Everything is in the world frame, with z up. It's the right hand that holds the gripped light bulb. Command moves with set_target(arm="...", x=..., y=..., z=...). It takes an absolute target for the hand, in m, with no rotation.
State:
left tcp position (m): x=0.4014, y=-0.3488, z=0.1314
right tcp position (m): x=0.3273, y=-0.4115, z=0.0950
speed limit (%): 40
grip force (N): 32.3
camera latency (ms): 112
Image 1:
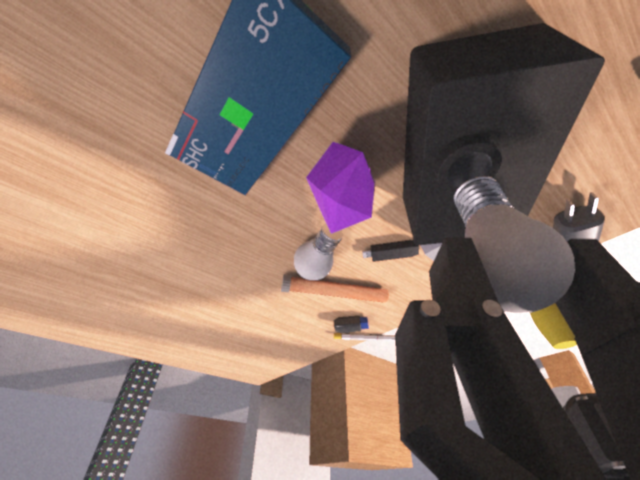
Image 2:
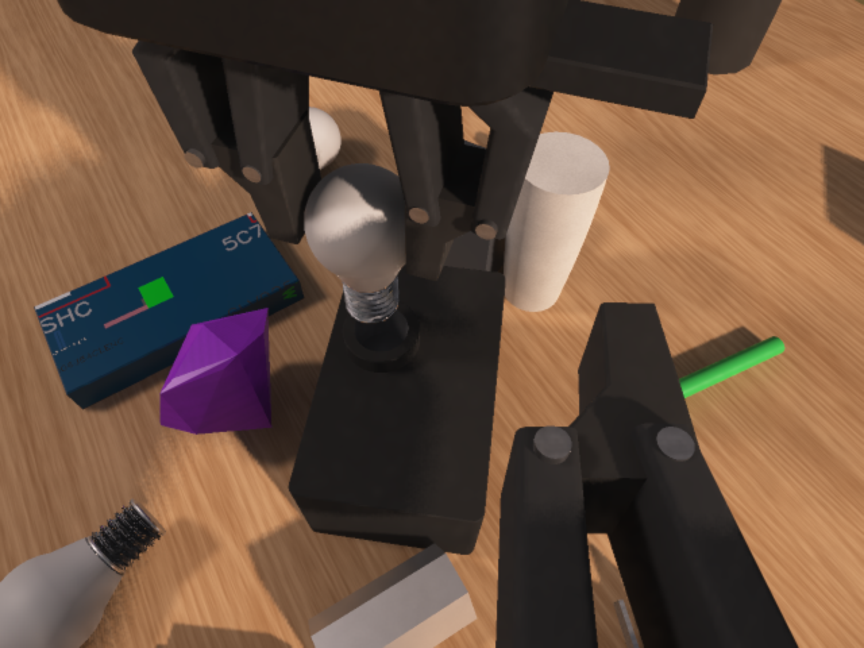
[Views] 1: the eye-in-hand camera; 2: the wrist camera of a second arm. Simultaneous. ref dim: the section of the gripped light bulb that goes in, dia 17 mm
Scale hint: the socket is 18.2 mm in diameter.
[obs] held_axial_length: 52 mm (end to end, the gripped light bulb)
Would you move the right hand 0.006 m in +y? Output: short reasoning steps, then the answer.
Now at x=0.3273, y=-0.4115, z=0.0950
Move by x=0.0000, y=0.0060, z=0.0000
x: 0.3273 + 0.0000 = 0.3273
y: -0.4115 + 0.0060 = -0.4055
z: 0.0950 + 0.0000 = 0.0950
Answer: set_target(arm="right", x=0.3273, y=-0.4055, z=0.0950)
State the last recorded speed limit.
40%
